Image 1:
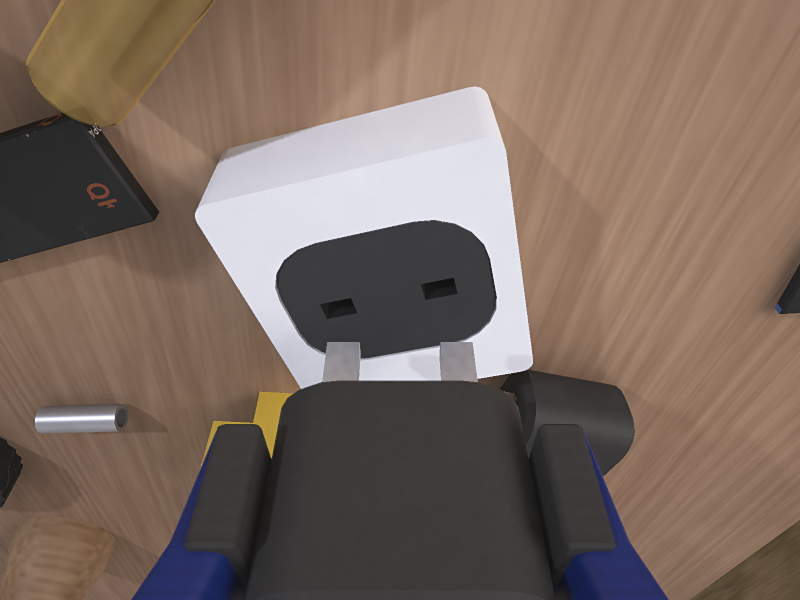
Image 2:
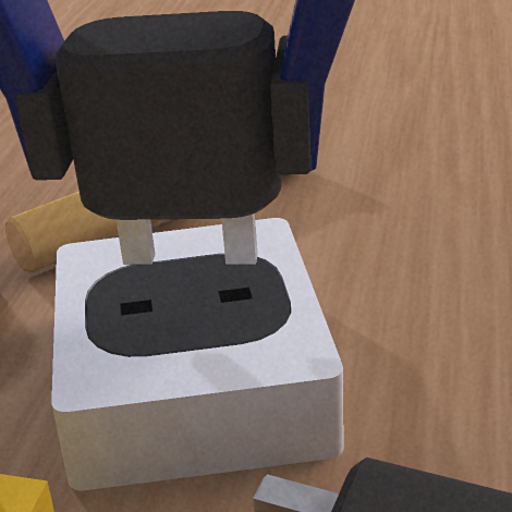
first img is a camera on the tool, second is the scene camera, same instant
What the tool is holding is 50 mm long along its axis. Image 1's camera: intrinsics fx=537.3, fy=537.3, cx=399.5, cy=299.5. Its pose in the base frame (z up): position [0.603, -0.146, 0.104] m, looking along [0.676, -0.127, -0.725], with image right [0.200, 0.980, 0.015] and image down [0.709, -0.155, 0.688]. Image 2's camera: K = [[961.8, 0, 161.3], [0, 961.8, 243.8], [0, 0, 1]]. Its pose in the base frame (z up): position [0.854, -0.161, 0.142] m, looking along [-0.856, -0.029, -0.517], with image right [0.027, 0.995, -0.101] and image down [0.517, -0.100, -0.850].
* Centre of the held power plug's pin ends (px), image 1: (399, 346)

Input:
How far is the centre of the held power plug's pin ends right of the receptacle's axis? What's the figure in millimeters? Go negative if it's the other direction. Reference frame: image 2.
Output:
+2

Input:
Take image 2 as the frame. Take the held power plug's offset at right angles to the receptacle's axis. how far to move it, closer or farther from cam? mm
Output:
farther, 2 mm
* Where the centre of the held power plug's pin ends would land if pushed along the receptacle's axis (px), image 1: (399, 305)
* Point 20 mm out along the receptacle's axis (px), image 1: (388, 373)
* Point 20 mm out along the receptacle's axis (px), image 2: (177, 222)
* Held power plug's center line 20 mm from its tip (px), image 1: (399, 435)
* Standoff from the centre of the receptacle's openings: 12 mm

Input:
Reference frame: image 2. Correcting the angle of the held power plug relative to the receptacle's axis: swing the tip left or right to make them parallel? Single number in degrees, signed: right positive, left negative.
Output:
-1
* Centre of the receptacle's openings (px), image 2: (185, 301)

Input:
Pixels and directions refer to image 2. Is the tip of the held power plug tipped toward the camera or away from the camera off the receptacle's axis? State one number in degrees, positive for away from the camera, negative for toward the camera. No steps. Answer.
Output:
0

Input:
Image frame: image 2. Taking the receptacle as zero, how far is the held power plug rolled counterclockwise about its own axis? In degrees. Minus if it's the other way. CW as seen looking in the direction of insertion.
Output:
-14

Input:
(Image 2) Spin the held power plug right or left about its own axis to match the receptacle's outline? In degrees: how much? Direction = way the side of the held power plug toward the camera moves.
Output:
Right, 14°
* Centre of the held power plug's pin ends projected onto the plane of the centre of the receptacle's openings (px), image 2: (194, 306)
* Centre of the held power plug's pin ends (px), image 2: (190, 261)
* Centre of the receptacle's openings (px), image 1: (388, 299)
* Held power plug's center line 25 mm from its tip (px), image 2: (177, 155)
